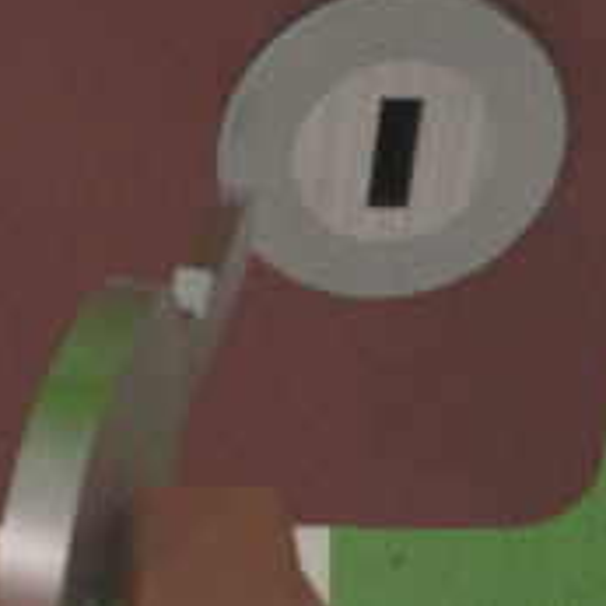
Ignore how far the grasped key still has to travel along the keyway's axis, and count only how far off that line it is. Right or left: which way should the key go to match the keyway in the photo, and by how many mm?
Right, 10.2 mm
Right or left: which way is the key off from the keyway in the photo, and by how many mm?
Left, 10.2 mm
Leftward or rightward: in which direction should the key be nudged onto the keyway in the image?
Rightward
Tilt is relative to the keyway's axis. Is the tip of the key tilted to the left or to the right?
The tip is tilted to the right.
